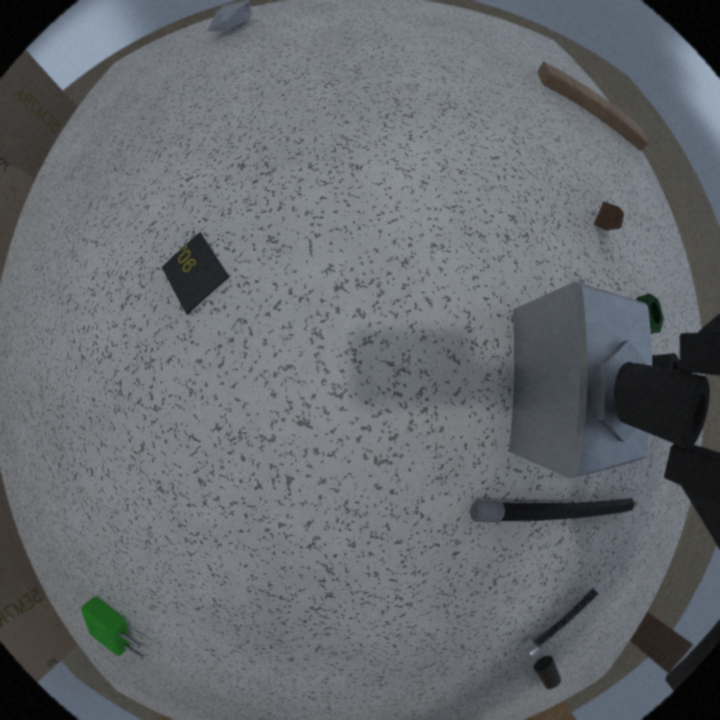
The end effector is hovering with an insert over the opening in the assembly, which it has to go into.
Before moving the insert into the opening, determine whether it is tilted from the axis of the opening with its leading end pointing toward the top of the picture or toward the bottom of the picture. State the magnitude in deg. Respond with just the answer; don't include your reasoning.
10 degrees up

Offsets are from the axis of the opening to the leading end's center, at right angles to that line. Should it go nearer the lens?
No

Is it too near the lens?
Yes

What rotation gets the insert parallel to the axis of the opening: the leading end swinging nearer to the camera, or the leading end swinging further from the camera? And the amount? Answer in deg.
2 degrees further
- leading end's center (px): (632, 393)
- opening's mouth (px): (629, 391)
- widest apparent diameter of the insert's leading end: 62 px
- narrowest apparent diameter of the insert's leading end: 27 px
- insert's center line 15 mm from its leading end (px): (673, 405)
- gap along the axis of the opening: 3.3 mm
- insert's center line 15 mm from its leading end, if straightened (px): (673, 394)
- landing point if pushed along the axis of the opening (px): (623, 393)
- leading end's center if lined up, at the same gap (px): (637, 391)
